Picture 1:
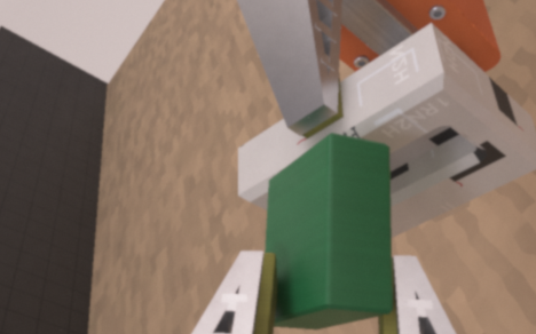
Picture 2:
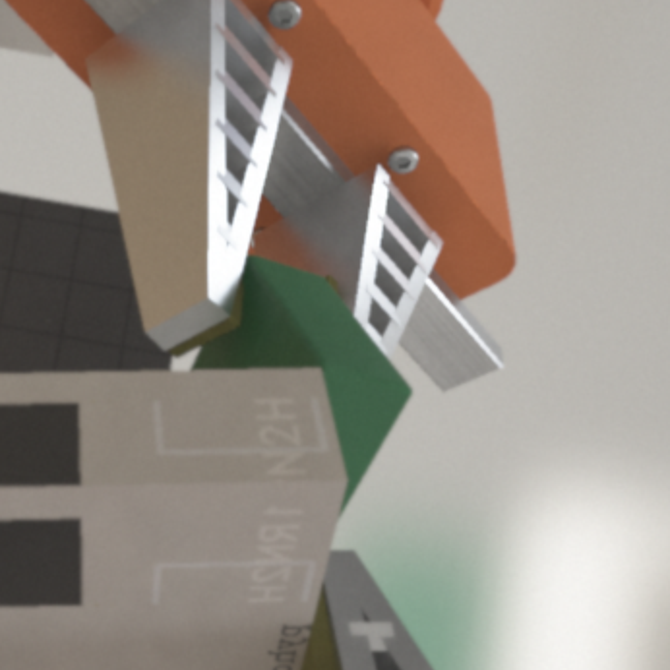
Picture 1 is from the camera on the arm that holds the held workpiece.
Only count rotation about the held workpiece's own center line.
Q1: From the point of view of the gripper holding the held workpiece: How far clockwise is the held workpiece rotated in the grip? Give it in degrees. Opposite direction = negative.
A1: +26

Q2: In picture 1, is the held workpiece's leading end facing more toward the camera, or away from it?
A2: away
